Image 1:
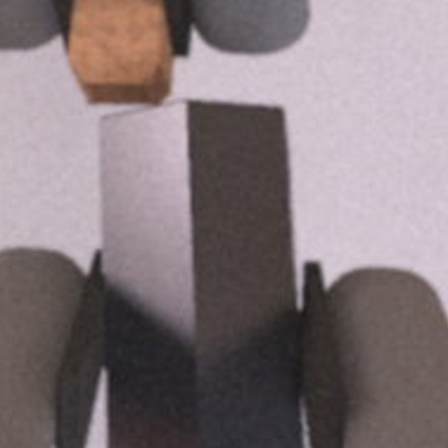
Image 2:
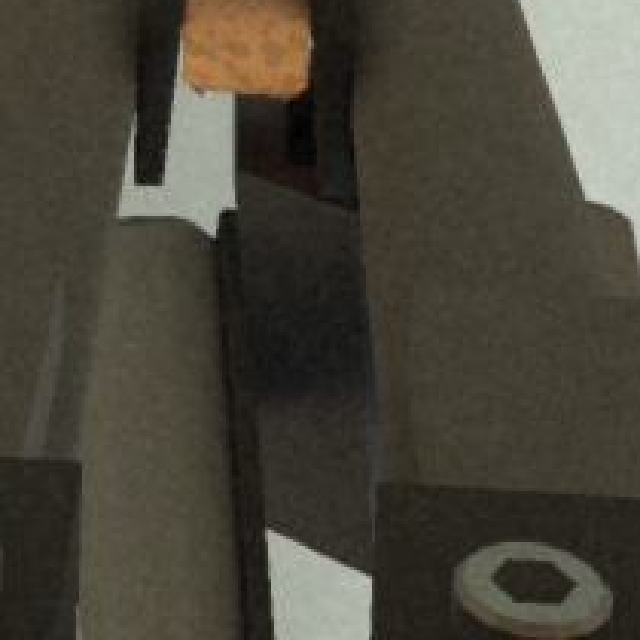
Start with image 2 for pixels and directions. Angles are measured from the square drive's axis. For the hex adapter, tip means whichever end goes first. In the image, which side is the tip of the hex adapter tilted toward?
Left
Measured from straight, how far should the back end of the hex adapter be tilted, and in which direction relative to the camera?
8°, toward the camera
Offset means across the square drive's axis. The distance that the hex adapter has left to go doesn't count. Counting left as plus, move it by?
8.2 mm
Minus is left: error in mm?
8.2 mm
